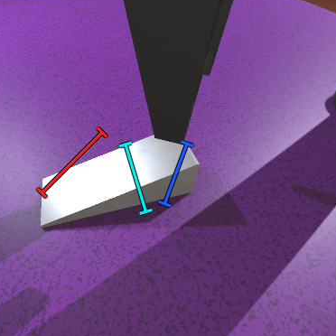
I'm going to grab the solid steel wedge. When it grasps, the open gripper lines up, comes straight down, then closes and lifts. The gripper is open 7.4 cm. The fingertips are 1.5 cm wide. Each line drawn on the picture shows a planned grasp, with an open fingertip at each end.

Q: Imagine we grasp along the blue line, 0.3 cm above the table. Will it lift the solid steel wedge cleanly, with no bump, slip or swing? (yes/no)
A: no
